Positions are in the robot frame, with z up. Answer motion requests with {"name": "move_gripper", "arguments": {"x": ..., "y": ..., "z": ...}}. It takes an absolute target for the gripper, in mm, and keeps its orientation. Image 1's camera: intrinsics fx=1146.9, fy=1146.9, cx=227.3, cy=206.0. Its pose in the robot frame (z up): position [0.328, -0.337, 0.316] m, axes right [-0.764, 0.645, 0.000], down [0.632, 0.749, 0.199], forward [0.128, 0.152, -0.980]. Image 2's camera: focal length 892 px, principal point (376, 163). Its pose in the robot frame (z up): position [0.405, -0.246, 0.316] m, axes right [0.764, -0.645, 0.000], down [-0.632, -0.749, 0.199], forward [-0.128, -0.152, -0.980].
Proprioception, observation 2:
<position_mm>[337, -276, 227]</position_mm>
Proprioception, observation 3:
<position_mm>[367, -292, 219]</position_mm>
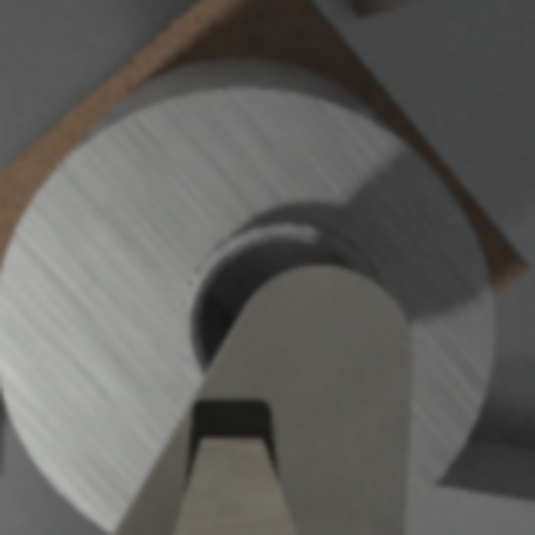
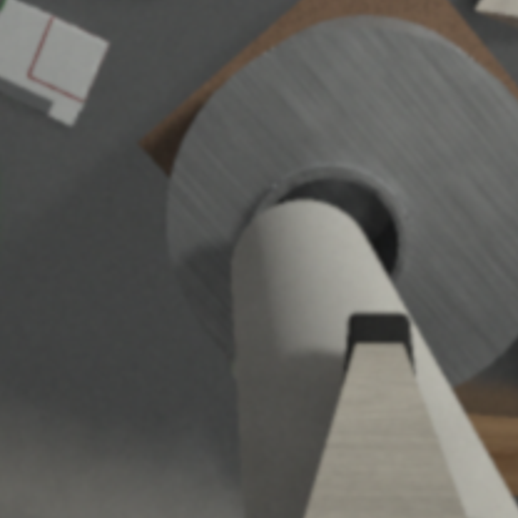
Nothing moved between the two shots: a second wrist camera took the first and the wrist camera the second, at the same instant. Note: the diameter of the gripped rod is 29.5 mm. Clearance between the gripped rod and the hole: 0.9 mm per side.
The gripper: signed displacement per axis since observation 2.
[30, -16, -8]
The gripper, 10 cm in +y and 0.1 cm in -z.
{"name": "move_gripper", "arguments": {"x": 367, "y": -192, "z": 218}}
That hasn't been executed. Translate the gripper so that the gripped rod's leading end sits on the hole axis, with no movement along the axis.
{"name": "move_gripper", "arguments": {"x": 371, "y": -295, "z": 219}}
